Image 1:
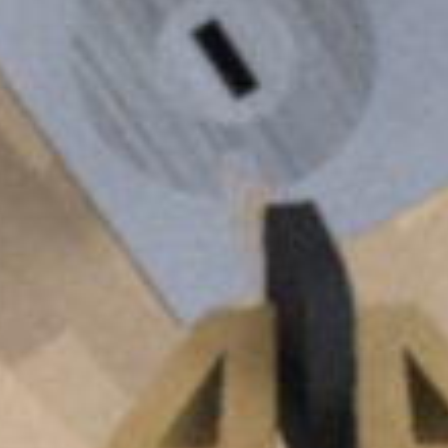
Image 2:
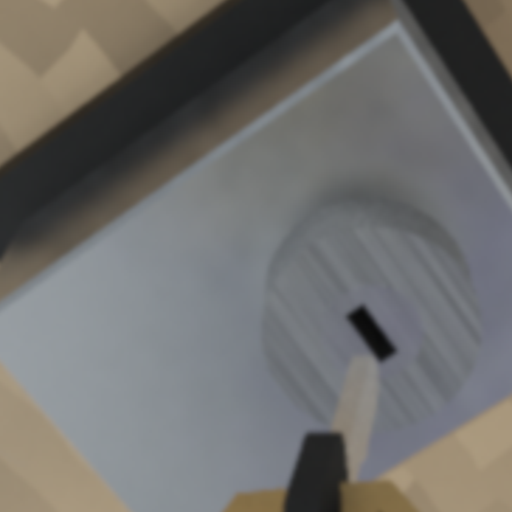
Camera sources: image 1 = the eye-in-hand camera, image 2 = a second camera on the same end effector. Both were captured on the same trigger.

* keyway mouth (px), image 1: (225, 59)
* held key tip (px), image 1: (233, 169)
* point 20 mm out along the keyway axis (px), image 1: (219, 140)
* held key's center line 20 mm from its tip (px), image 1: (270, 258)
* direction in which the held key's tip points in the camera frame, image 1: [-0.19, -0.40, 0.90]
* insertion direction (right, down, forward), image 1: [-0.02, -0.46, 0.89]
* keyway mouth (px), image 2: (371, 333)
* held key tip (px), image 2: (368, 373)
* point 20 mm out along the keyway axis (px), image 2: (379, 395)
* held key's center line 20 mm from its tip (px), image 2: (345, 457)
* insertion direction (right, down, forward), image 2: [-0.02, -0.46, 0.89]
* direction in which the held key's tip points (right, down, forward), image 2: [0.15, -0.51, 0.85]
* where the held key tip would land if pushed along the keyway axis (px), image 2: (361, 314)
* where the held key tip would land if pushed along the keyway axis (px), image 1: (238, 87)
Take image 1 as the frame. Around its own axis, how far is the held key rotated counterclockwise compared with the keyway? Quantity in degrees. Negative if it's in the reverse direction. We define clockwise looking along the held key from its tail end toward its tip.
-30
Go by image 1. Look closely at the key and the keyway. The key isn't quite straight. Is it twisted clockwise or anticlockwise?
clockwise
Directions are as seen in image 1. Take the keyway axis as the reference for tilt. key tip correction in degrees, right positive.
10
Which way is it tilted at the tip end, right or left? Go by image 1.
left
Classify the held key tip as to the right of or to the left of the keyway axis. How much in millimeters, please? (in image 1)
1.4 mm right
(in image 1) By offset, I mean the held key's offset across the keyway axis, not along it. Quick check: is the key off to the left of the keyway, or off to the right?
It's off to the right.
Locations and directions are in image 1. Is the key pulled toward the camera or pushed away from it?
pushed
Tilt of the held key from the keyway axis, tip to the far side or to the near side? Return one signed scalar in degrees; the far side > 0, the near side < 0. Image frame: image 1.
4
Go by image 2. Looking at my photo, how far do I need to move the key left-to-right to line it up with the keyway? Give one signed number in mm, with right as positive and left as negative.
+1.0 mm
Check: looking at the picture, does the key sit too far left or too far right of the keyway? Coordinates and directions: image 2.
Too far left
